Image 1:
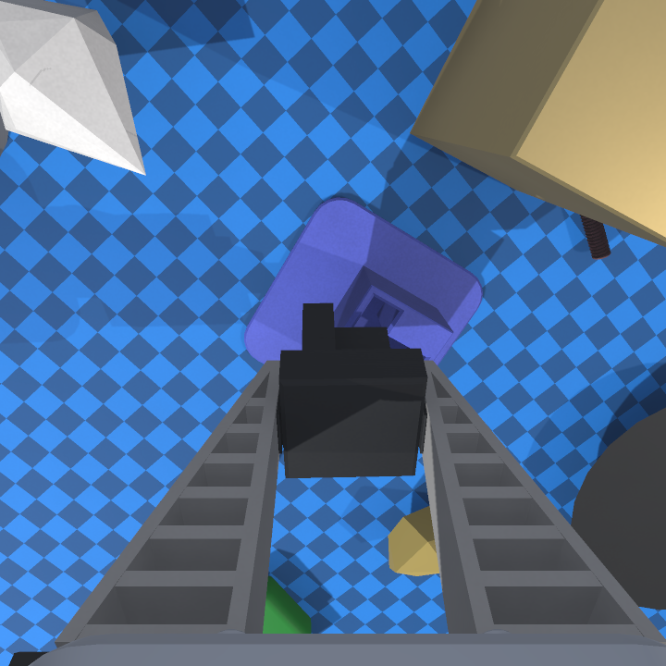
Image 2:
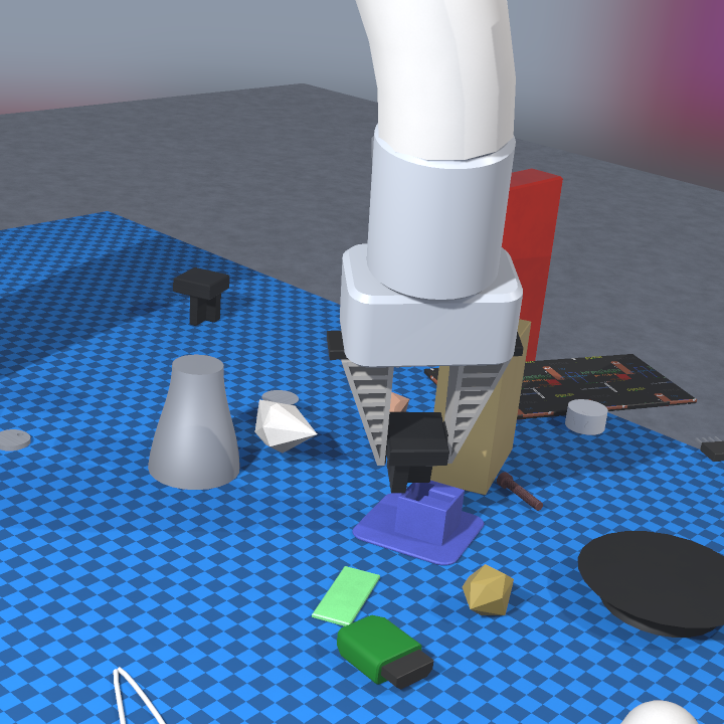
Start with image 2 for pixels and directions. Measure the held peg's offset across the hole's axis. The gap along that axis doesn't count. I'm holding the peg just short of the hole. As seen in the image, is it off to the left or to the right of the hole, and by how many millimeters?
To the left, 13.8 mm
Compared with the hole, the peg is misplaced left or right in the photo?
Left
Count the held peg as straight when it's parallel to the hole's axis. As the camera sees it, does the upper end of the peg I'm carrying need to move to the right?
No
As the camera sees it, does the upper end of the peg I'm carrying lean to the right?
Yes
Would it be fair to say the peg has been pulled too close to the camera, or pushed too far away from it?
pushed
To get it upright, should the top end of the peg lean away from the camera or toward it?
away
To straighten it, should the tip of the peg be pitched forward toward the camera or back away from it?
The tip should be pitched forward toward the camera.
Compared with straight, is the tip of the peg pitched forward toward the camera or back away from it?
The tip is pitched back away from the camera.
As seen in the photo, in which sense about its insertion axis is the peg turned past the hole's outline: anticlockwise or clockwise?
anticlockwise
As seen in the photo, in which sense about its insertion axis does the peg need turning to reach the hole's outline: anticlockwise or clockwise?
clockwise
